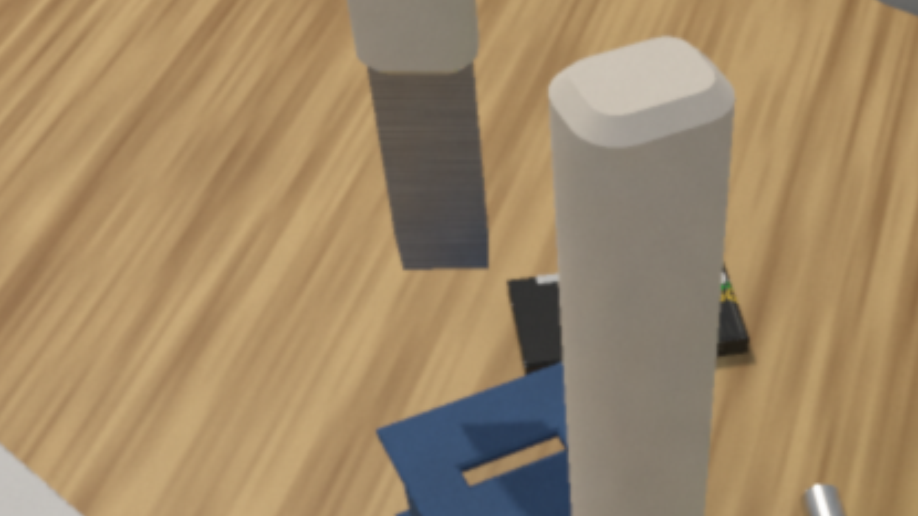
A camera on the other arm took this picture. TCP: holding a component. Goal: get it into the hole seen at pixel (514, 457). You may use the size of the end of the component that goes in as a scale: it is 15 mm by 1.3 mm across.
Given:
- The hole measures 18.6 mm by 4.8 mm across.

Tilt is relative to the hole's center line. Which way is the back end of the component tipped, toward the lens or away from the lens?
Toward the lens
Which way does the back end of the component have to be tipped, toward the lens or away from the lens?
Away from the lens
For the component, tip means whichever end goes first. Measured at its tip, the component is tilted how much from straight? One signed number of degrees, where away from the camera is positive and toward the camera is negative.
+2°
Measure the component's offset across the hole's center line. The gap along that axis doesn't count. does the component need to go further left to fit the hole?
no
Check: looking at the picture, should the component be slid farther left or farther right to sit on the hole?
Farther right
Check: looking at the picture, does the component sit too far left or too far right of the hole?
Too far left
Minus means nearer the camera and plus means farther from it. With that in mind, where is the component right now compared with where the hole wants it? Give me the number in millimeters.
+21.5 mm
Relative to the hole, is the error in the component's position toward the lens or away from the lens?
Away from the lens
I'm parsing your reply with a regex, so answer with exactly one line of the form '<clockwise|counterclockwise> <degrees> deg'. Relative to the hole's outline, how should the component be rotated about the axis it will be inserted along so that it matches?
counterclockwise 24 deg
